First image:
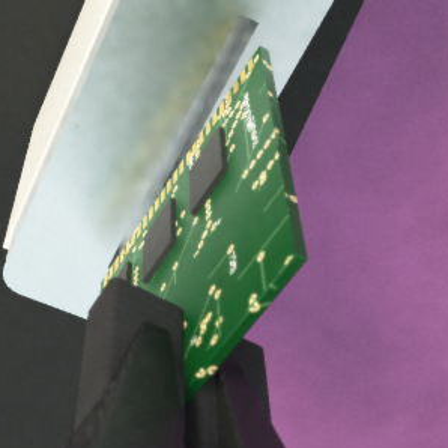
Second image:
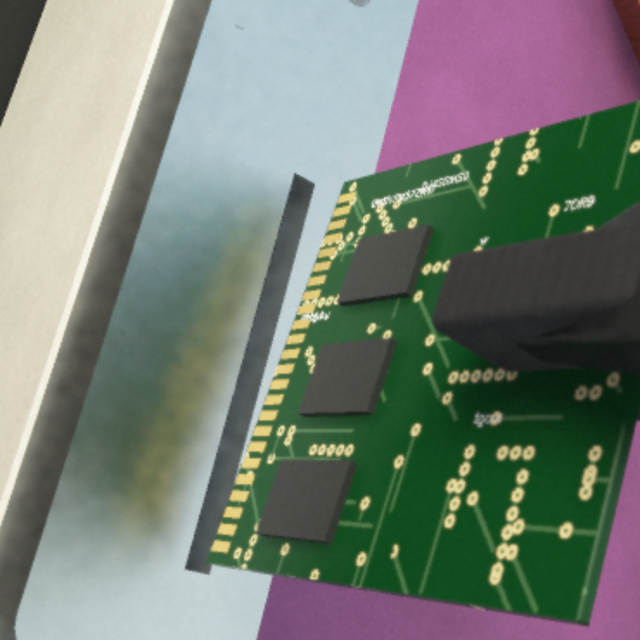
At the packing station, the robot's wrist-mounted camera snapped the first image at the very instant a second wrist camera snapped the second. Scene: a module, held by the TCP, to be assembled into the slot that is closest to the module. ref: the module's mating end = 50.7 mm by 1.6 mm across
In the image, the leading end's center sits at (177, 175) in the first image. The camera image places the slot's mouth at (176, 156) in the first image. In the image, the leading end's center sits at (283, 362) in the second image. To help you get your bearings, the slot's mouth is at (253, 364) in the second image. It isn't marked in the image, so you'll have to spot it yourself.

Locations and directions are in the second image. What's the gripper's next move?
Turn the module 6° counterclockwise, as seen from its rear end. Then slide it straight in.
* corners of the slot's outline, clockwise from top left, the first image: (239, 13), (258, 22), (124, 274), (107, 267)
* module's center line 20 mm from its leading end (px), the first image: (177, 240)
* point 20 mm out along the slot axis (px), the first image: (176, 217)
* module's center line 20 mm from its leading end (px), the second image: (383, 353)
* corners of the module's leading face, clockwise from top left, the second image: (341, 186), (351, 192), (218, 561), (206, 557)
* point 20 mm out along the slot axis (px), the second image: (347, 356)
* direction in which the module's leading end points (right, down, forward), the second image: [-0.70, 0.08, 0.71]
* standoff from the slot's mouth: 6.6 mm
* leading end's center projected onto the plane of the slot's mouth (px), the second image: (255, 364)
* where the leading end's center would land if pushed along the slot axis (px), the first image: (177, 157)
